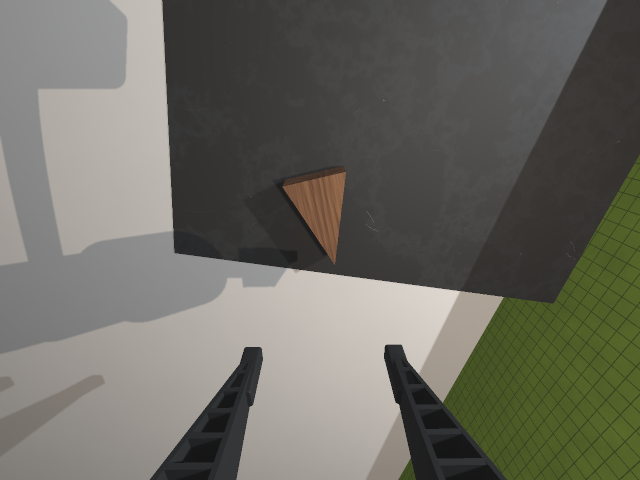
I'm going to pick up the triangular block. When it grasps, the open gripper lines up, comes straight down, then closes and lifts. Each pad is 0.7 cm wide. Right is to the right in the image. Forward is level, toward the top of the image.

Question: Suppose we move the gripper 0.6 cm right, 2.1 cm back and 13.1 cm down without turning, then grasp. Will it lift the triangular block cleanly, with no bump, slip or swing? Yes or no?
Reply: No
